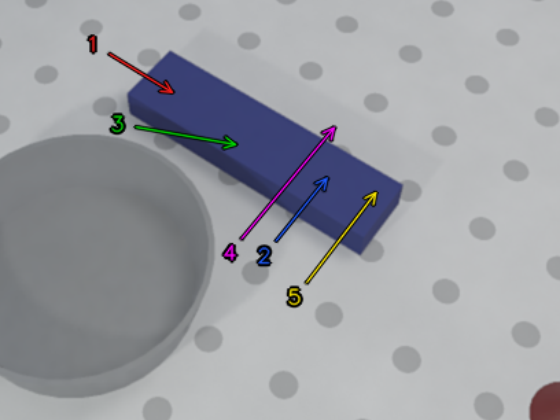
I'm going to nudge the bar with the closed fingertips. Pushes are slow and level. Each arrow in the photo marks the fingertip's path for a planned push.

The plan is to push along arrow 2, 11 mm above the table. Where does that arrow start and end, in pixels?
From [276, 240] to [326, 178]

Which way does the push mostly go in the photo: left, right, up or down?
up

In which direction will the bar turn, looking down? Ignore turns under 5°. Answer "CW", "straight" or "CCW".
CCW
